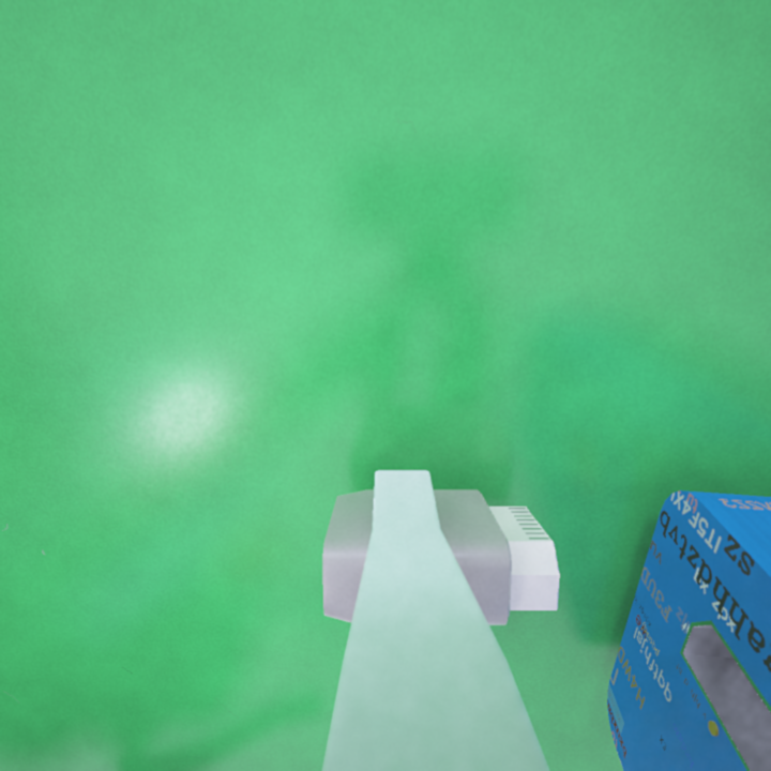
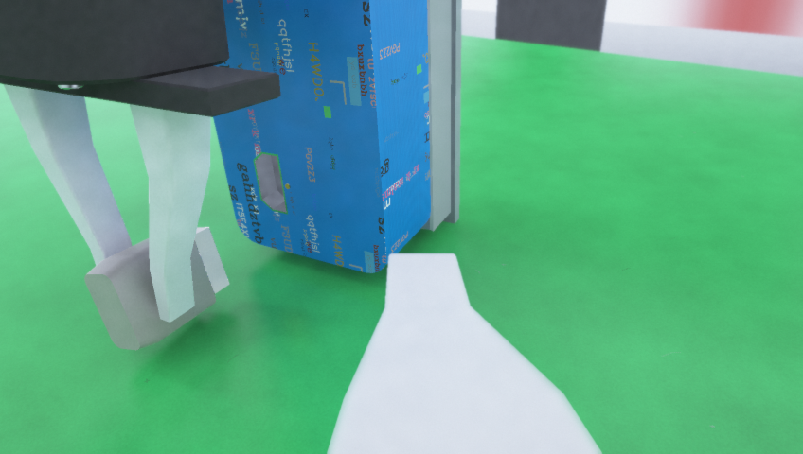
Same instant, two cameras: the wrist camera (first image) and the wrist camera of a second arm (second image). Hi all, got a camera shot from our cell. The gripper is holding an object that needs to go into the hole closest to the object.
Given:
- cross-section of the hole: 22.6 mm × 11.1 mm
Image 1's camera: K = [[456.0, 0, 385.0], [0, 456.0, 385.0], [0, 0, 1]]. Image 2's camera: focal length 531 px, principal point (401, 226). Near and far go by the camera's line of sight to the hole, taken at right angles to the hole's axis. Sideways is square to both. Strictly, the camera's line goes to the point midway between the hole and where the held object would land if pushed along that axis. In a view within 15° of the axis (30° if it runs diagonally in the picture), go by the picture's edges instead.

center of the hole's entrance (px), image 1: (730, 693)
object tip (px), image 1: (537, 548)
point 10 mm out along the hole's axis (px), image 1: (663, 687)
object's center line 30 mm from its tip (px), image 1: (381, 548)
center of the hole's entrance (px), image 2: (270, 182)
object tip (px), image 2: (209, 256)
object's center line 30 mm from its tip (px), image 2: (138, 297)
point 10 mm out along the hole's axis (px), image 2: (251, 193)
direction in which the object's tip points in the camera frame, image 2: [0.44, -0.38, 0.81]
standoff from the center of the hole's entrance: 26.8 mm
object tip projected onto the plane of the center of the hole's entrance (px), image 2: (259, 222)
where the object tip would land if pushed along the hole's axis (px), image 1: (683, 560)

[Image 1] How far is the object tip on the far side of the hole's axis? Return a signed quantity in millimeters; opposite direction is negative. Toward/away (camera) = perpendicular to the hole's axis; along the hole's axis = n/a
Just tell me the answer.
6.4

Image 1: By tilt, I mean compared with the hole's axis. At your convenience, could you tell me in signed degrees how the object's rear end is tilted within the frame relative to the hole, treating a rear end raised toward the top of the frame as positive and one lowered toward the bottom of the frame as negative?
-5°

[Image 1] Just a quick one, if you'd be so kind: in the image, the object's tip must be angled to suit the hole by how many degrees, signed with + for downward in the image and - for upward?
+5°

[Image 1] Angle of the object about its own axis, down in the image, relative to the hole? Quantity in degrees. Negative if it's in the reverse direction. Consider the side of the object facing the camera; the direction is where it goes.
-14

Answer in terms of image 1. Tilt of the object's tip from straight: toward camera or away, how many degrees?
Away, 2°

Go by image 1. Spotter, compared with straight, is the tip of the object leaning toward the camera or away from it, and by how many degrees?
Away from the camera, 2°
